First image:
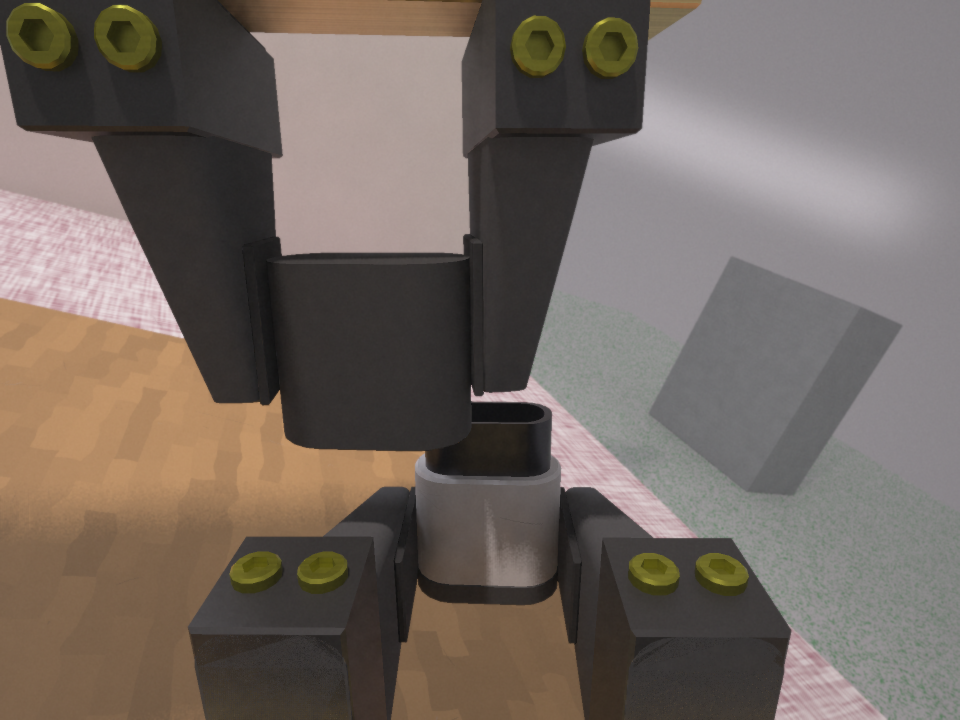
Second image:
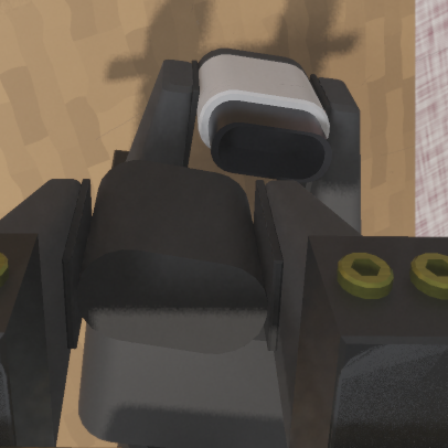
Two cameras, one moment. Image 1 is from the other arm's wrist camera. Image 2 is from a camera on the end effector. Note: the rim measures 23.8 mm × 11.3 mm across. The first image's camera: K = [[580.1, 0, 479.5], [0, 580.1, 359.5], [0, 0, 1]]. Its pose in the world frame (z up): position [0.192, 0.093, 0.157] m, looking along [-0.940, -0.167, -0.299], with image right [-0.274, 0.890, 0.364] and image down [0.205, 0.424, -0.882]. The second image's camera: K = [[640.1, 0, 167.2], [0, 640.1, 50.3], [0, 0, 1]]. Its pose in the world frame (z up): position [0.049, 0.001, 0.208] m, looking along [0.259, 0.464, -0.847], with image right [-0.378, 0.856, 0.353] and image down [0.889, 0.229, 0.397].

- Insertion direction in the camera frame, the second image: [0.01, -0.34, 0.94]
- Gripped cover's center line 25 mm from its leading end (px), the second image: (172, 291)
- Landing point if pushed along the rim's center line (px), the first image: (379, 439)
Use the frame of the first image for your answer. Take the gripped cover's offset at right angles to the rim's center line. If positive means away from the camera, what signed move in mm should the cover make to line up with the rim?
+11.0 mm
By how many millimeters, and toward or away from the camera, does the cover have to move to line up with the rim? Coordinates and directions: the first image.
11.0 mm away from the camera.
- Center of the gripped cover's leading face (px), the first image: (379, 428)
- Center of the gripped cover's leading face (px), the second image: (172, 204)
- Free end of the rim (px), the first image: (487, 411)
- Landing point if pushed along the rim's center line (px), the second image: (172, 198)
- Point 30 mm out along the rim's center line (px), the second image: (300, 250)
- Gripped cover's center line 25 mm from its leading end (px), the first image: (370, 276)
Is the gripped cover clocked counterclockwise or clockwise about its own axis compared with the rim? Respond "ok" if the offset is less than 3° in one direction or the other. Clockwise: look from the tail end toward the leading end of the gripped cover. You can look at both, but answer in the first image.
ok
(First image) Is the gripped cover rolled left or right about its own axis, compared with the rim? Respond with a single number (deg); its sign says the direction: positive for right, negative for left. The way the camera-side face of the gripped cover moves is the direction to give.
-1.5
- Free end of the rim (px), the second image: (271, 153)
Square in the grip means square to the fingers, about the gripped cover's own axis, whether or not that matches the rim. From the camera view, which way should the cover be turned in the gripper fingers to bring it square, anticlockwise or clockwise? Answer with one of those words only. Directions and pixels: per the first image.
anticlockwise
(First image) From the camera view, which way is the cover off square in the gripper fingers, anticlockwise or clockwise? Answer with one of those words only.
clockwise
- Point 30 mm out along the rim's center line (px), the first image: (488, 248)
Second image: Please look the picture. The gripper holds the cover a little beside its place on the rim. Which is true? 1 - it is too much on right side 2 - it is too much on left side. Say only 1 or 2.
2
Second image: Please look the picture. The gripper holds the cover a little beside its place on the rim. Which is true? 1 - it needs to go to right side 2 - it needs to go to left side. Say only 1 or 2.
1
